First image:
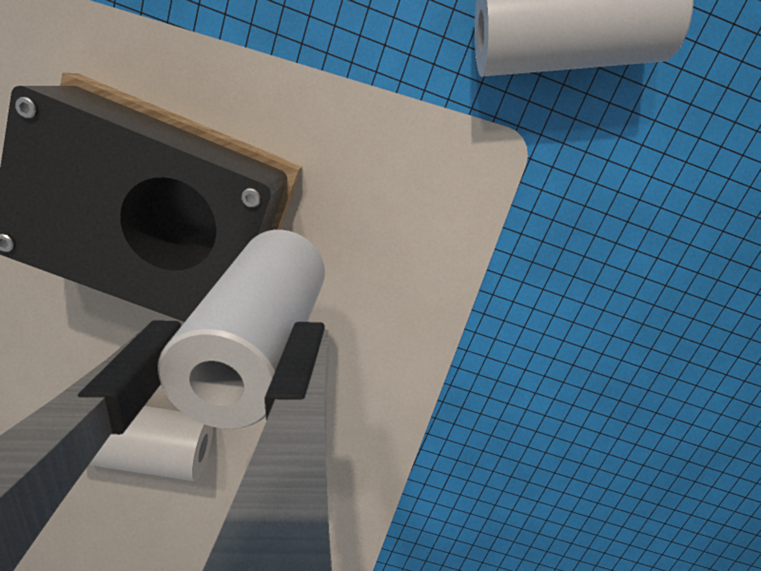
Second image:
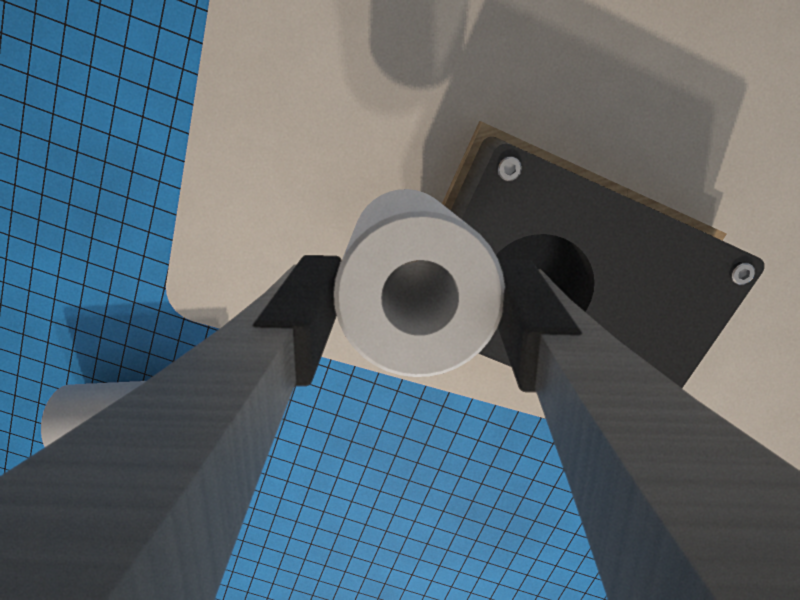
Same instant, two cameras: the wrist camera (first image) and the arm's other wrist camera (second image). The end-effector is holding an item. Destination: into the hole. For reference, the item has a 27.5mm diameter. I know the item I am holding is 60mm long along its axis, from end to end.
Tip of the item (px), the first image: (283, 269)
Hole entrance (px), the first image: (168, 225)
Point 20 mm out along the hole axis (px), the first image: (140, 242)
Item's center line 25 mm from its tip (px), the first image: (261, 306)
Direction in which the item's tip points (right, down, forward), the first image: [0.08, -0.44, 0.89]
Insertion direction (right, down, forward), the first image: [0.02, -0.35, 0.93]
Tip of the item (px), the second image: (405, 241)
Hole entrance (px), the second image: (537, 288)
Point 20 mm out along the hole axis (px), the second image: (554, 315)
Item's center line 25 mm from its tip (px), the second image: (409, 258)
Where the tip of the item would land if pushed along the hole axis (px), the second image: (405, 238)
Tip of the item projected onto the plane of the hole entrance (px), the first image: (285, 265)

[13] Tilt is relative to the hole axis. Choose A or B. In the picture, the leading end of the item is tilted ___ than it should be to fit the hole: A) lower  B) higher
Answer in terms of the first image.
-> B

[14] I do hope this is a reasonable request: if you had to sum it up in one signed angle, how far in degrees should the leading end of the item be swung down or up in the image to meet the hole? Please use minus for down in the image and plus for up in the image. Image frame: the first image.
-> -6°

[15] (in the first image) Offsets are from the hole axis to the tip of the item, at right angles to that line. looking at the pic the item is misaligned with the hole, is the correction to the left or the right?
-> to the left

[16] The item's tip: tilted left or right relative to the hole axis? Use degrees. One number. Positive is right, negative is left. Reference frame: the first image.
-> +3

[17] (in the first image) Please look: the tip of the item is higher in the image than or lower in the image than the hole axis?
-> Lower

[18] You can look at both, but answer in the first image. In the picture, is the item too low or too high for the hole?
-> It's too low in the picture.

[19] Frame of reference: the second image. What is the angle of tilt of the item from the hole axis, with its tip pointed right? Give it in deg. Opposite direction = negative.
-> -5

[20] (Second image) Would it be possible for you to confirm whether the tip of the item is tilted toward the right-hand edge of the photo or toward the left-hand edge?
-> It is tilted toward the left-hand edge.

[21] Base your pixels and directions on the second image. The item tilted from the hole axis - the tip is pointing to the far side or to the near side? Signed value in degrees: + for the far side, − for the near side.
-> +4

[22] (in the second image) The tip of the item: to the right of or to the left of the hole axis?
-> Left
